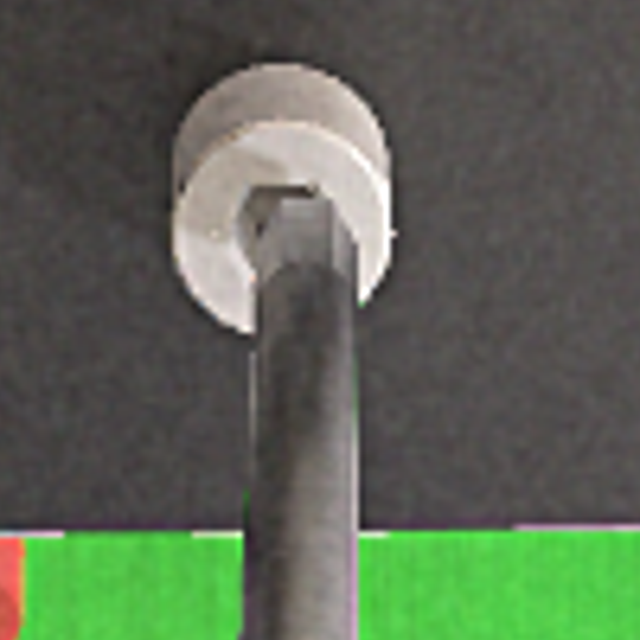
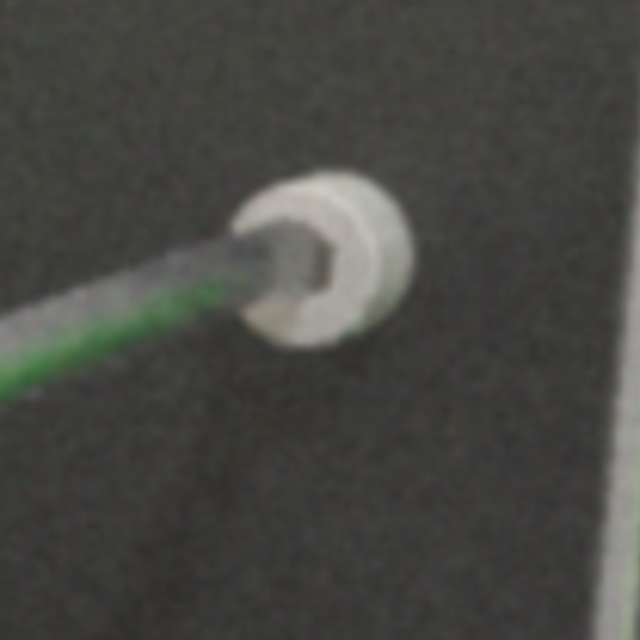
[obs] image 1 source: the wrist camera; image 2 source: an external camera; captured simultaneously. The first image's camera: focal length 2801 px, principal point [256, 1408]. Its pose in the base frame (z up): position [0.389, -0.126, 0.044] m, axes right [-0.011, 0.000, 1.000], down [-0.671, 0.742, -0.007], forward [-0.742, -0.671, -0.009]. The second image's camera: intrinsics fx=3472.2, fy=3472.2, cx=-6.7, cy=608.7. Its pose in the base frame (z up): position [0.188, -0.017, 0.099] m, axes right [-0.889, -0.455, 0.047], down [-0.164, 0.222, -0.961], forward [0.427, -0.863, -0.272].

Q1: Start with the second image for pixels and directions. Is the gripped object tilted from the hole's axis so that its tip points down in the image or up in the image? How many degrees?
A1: 1° up
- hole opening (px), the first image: [280, 235]
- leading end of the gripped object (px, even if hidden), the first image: [306, 239]
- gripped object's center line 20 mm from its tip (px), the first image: [303, 390]
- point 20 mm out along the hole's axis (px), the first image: [282, 383]
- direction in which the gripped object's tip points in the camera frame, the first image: [0.02, -0.74, 0.67]
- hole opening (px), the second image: [299, 267]
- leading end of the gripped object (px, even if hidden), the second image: [286, 250]
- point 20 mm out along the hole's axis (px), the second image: [211, 299]
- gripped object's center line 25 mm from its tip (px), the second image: [172, 296]
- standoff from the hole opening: 2.0 mm
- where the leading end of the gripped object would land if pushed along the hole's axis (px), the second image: [294, 247]
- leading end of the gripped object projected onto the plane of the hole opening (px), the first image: [306, 226]
